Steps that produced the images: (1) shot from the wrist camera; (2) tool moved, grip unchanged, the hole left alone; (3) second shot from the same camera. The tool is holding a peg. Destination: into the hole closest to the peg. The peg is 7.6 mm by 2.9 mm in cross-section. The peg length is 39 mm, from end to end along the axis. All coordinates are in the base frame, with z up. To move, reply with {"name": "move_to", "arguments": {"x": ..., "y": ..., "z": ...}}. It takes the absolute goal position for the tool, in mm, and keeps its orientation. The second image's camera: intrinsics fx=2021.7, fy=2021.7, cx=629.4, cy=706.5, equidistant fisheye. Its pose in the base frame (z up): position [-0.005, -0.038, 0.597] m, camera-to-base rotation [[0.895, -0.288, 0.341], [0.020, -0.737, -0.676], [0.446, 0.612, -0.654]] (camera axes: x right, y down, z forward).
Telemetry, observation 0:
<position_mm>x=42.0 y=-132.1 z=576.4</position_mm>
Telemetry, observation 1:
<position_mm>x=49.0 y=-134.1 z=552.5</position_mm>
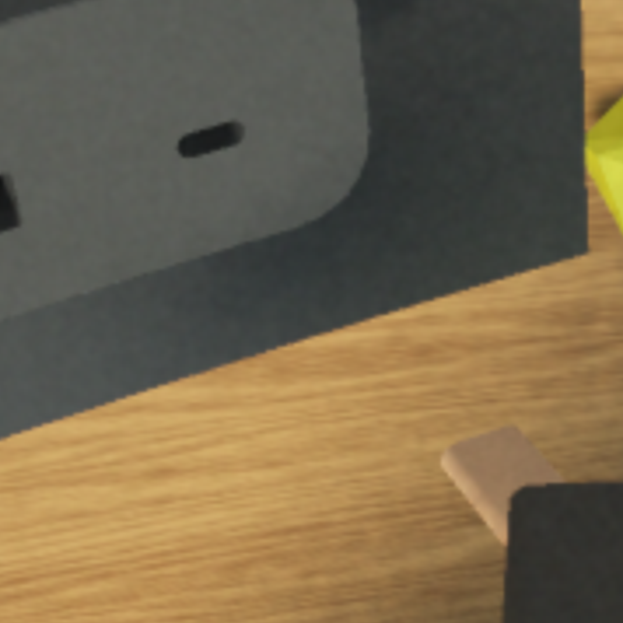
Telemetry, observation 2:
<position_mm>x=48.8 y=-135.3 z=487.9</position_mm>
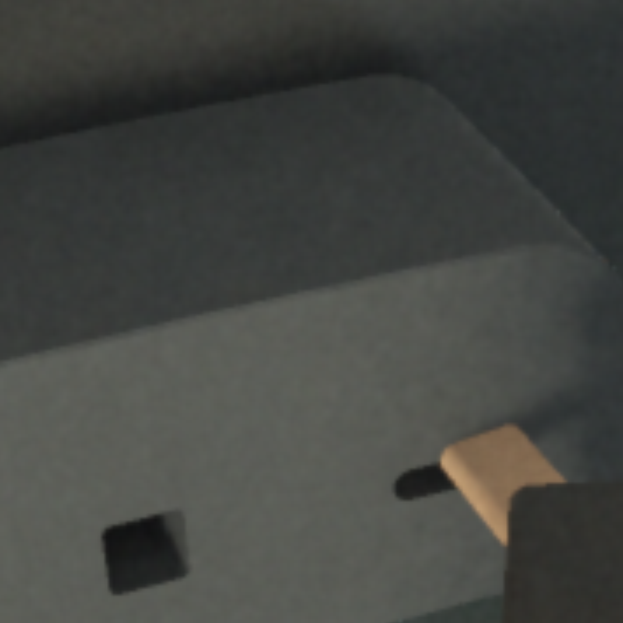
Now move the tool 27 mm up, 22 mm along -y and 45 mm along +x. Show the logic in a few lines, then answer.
Now at x=48.8 y=-135.3 z=487.9
Move by x=45.0 y=-22.0 z=27.0
x: 48.8 + 45.0 = 93.8
y: -135.3 - 22.0 = -157.3
z: 487.9 + 27.0 = 514.9
=> {"name": "move_to", "arguments": {"x": 93.8, "y": -157.3, "z": 514.9}}
